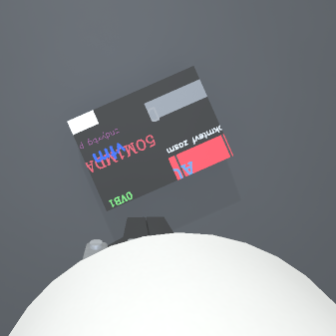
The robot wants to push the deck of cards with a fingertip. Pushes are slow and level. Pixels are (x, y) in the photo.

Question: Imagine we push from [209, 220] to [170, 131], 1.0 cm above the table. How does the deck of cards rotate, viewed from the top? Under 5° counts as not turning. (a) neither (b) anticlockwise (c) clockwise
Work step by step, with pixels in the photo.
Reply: In the photo, it goes mostly up.
The center of mass is at [148, 136].
The push's line passes right of the center of mass.
Pushing up, right of the center of mass, turns it counterclockwise.
Answer: b
